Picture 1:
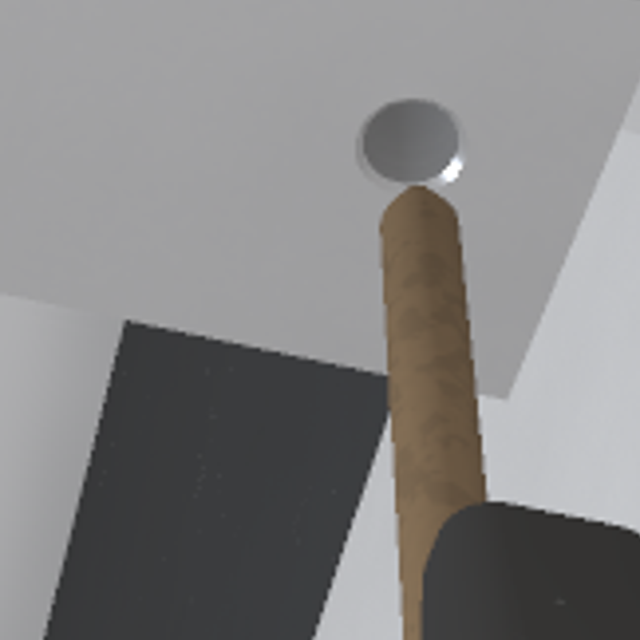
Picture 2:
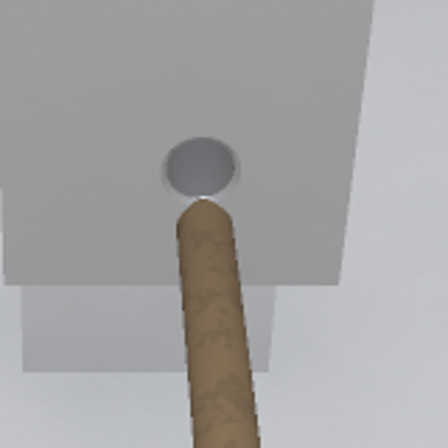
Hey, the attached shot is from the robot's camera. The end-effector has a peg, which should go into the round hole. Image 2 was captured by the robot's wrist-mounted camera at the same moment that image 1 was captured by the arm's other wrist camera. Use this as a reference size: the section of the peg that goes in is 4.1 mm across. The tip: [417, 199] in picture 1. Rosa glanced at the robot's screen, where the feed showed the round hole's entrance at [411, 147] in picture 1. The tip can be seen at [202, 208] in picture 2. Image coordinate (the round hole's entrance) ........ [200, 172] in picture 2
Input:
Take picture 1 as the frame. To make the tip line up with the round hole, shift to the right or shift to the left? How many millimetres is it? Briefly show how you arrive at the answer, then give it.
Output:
Tip at [417, 199], round hole at [411, 147]
Gap along the axis ≈ 4.9 mm
Pushed straight in, it lands at [413, 149]
Its miss has a component of 1.9 px to the right
Scale that way ≈ 18.49 px/mm
Offset = 1.9 / 18.49 = 0.1 mm
Answer: 0.1 mm left
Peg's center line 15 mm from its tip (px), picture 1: [431, 372]
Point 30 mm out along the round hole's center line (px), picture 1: [439, 506]
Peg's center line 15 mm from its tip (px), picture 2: [215, 330]
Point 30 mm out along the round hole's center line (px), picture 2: [227, 425]
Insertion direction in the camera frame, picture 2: [0.02, -0.64, 0.77]
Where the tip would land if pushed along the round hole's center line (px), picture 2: [198, 173]
